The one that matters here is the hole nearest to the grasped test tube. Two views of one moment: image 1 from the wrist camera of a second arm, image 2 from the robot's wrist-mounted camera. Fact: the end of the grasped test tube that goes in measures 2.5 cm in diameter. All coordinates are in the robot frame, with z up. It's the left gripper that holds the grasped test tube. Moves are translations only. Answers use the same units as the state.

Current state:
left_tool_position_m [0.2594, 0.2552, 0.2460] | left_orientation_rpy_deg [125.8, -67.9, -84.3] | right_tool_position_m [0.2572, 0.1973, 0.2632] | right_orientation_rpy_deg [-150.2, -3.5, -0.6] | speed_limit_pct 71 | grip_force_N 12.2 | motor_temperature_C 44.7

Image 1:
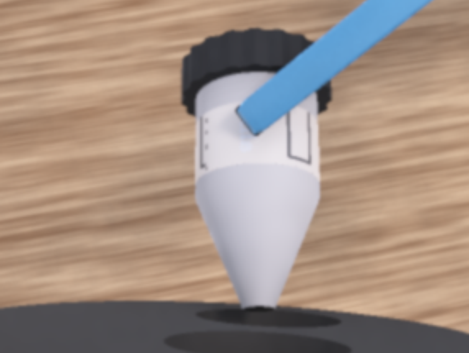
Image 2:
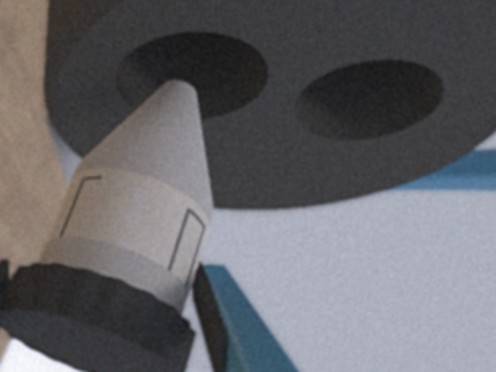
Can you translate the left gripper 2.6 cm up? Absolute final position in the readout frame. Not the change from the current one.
[0.2594, 0.2552, 0.2720]
